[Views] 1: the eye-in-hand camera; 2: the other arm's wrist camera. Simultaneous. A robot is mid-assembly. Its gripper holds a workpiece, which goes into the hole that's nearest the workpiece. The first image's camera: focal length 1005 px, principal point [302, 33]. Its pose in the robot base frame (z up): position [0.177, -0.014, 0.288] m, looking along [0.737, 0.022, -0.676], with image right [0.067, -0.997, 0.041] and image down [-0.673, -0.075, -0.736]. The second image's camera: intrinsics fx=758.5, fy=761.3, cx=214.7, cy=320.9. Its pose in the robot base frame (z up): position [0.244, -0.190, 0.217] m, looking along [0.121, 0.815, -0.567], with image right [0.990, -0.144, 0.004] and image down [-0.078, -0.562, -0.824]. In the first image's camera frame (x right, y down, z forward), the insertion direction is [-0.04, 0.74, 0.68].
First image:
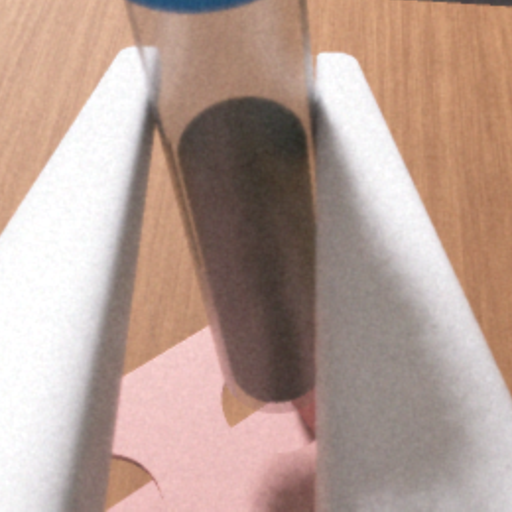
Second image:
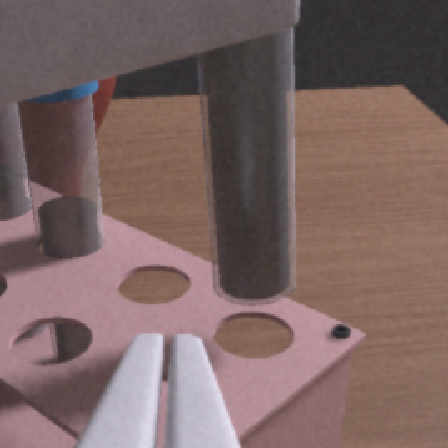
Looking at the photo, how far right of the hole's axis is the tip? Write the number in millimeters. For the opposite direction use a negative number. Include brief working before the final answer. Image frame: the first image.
Tip at [279, 359], hole at [278, 397]
Gap along the axis ≈ 16.0 mm
Pushed straight in, it lands at [277, 397]
Its miss has a component of 1.2 px left
Scale that way ≈ 4.69 px/mm
Offset = 1.2 / 4.69 = 0.3 mm
Final answer: -0.3
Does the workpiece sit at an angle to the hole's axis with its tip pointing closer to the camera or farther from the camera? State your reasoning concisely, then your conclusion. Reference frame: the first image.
Tip at [279, 359]
50 mm back along its center line: [254, 216]
If it were straight, that would be at [286, 205]
The difference has a component of 11.6 px closer to the camera
At about 4.81 px/mm, that's 11.6 / 4.81 = 2.4 mm
Its rear end leans asin(2.4 / 50) = 3° that way, so its tip points farther from the camera
Final answer: Farther
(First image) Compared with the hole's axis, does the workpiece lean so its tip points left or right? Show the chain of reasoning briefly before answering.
Tip at [279, 359]
50 mm back along its center line: [254, 216]
If it were straight, that would be at [286, 205]
The difference has a component of 31.1 px left
At about 5.96 px/mm, that's 31.1 / 5.96 = 5.2 mm
Its rear end leans asin(5.2 / 50) = 6° that way, so its tip points right
Final answer: Right
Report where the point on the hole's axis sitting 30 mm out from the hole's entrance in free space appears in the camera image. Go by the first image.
[282, 320]
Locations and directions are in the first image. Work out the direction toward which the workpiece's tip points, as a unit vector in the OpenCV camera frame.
[0.07, 0.70, 0.71]
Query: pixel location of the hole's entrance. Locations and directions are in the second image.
[253, 334]
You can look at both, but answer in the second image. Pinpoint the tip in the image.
[254, 288]
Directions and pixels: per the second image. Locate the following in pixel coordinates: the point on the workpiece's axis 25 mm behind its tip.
[251, 205]
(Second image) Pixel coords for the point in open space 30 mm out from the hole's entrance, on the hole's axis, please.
[257, 245]
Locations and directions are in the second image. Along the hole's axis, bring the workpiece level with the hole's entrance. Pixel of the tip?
[252, 333]
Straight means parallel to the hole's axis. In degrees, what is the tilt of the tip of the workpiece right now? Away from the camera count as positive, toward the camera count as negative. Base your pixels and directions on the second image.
-5°
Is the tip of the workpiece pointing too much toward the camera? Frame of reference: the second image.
Yes
